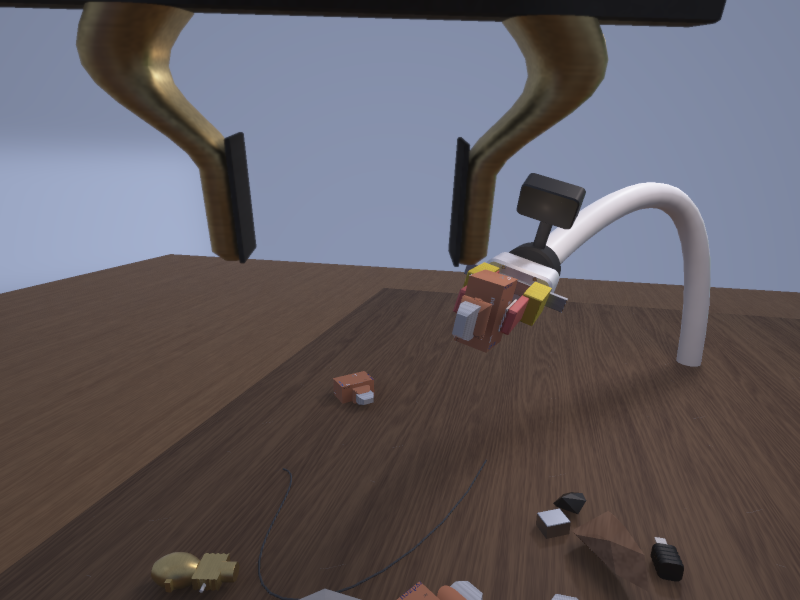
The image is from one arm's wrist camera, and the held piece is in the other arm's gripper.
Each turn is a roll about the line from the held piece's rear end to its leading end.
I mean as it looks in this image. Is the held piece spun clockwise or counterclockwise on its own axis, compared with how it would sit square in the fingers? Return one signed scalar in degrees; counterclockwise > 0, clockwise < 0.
+5
